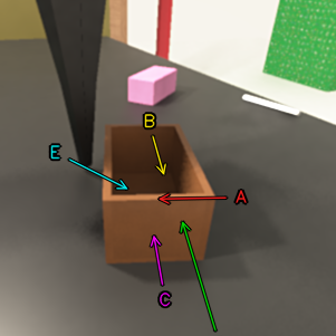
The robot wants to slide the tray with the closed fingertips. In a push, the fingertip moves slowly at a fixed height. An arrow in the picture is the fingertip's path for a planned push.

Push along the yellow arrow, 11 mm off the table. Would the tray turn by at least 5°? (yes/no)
yes
